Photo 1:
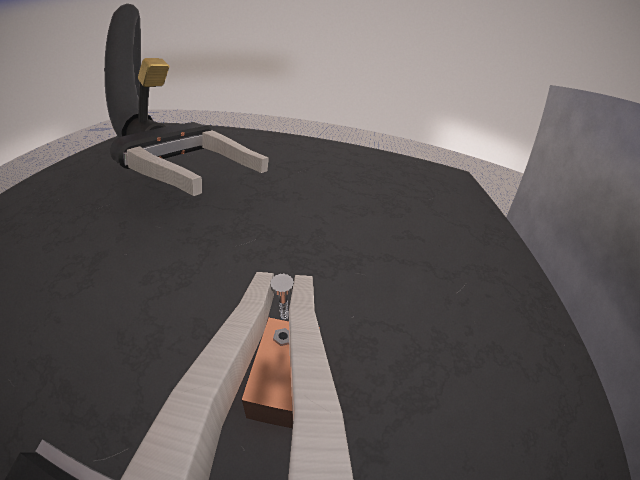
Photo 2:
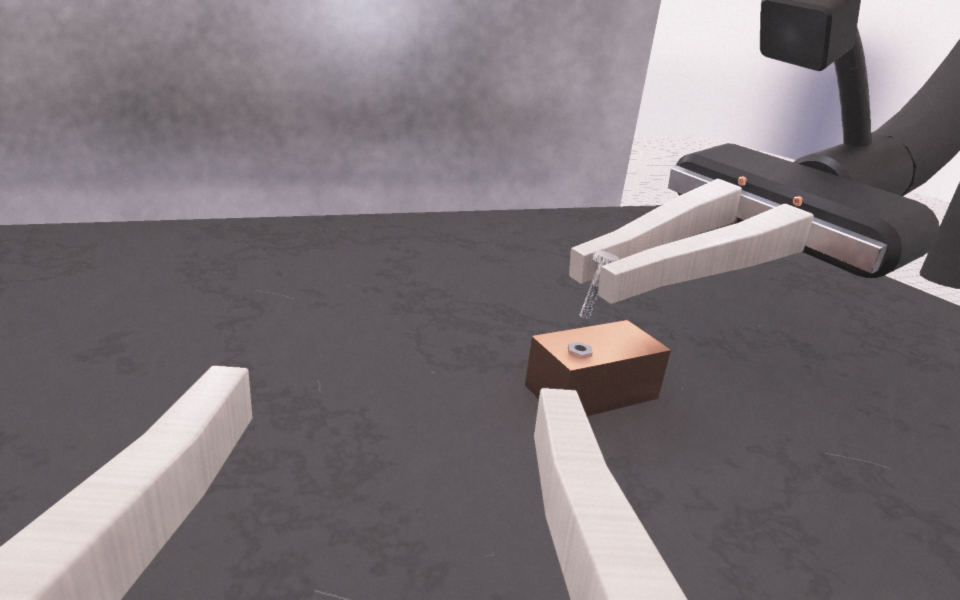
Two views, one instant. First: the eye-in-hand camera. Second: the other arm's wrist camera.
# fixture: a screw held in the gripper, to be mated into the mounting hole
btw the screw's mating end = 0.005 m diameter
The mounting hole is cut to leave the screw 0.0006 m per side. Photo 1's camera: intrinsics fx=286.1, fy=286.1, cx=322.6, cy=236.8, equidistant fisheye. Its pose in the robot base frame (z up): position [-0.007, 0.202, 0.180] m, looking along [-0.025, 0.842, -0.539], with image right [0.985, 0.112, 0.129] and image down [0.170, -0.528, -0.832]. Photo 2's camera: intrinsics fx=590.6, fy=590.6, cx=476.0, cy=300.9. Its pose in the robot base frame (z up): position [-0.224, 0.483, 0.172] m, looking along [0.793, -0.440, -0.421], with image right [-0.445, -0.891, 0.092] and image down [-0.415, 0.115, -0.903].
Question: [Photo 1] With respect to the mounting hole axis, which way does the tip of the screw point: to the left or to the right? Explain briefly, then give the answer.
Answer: Tip at (284, 316)
30 mm back along its center line: (282, 285)
If it were straight, that would be at (286, 278)
The difference has a component of 4.0 px to the left
At about 1.94 px/mm, that's 4.0 / 1.94 = 2.1 mm
Its back end leans asin(2.1 / 30) = 4° that way, so its tip points to the right
Answer: Right

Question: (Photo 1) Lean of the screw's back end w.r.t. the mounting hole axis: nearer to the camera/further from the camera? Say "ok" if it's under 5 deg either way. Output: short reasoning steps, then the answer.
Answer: Tip at (284, 316)
30 mm back along its center line: (282, 285)
If it were straight, that would be at (286, 278)
The difference has a component of 6.1 px nearer to the camera
At about 1.3 px/mm, that's 6.1 / 1.3 = 4.7 mm
Its back end leans asin(4.7 / 30) = 9° that way, so its tip points further from the camera
Answer: Nearer
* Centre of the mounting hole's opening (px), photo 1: (283, 335)
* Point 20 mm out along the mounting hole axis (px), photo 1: (284, 315)
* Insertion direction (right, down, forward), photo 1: [-0.13, 0.83, 0.54]
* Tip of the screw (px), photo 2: (584, 316)
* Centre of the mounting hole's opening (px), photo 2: (580, 348)
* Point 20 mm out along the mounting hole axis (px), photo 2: (587, 311)
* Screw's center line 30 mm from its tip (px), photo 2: (605, 259)
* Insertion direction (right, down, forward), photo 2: [-0.09, 0.90, 0.42]
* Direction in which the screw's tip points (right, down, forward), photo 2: [-0.26, 0.89, 0.37]
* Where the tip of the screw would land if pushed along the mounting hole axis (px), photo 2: (578, 348)
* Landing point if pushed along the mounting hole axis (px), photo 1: (283, 334)

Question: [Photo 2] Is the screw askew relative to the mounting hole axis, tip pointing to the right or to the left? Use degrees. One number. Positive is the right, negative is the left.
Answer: -9

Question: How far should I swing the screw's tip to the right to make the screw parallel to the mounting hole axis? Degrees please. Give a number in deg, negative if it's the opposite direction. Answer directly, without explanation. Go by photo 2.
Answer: 9
